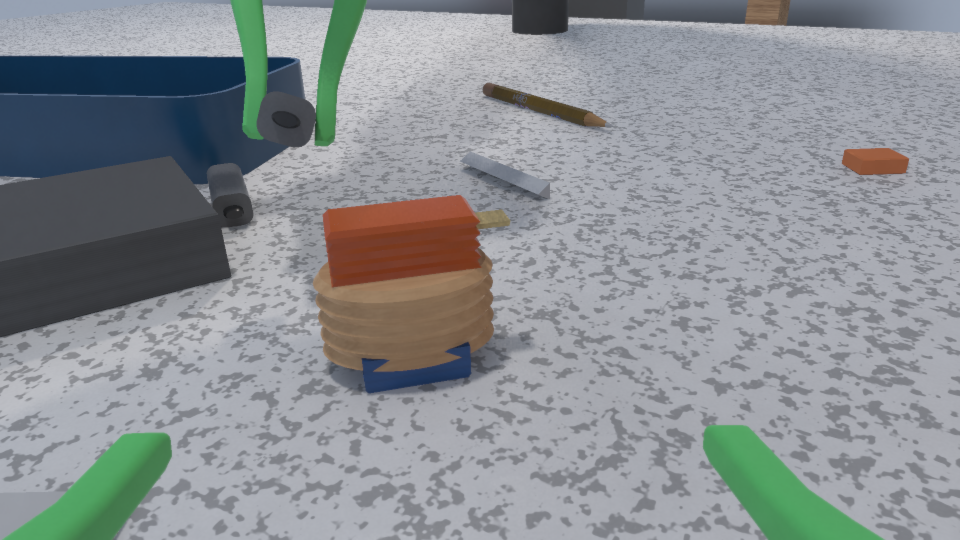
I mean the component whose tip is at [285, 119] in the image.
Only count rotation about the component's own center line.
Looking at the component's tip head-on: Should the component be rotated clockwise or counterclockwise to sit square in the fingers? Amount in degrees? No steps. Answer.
10° counterclockwise

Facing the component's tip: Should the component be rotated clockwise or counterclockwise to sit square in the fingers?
Counterclockwise

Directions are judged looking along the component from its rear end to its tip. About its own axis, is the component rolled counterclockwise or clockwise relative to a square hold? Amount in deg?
10° counterclockwise

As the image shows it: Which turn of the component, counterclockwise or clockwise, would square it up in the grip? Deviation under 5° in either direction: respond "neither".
Counterclockwise
